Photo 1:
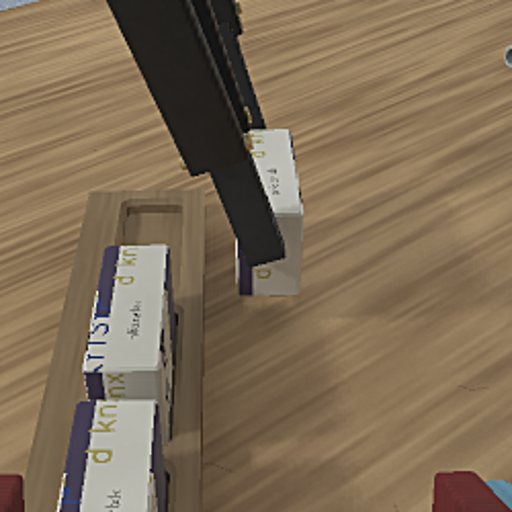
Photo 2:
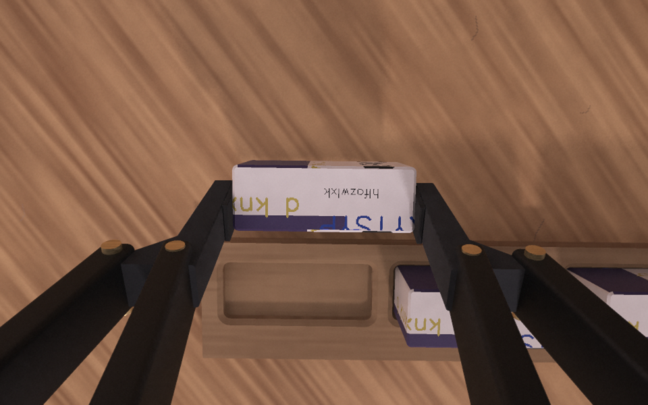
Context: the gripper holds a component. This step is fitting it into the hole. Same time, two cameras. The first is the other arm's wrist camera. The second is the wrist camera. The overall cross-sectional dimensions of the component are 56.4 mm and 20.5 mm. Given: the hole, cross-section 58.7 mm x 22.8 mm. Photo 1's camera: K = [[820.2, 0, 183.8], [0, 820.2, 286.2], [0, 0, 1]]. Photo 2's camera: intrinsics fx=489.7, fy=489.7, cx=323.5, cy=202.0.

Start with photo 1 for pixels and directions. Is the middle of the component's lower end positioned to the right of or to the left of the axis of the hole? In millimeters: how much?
41.1 mm right

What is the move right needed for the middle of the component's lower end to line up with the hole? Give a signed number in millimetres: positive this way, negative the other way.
-41.1

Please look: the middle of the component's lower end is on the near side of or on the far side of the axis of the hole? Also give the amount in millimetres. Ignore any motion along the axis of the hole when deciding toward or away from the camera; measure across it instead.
11.0 mm to the near side
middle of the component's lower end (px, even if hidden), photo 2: (324, 188)
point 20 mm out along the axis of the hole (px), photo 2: (294, 311)
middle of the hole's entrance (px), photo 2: (297, 293)
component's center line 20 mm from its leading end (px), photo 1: (265, 199)
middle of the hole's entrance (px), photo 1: (150, 242)

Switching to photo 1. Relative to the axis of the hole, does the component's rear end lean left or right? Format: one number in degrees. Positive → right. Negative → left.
0
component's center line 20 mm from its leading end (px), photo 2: (324, 194)
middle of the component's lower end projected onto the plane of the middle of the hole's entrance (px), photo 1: (264, 255)
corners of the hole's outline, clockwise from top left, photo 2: (221, 263), (373, 265), (371, 322), (222, 320)

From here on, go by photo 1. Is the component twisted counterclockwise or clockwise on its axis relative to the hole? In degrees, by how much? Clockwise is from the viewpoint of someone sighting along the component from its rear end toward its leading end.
0 degrees
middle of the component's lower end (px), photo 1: (264, 247)
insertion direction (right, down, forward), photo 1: [0.05, 0.79, 0.61]
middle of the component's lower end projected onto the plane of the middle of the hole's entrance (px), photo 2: (324, 187)
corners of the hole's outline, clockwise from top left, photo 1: (126, 201), (183, 199), (178, 291), (112, 292)

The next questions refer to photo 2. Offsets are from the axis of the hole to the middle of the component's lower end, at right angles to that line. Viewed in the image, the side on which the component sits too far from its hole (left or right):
Right
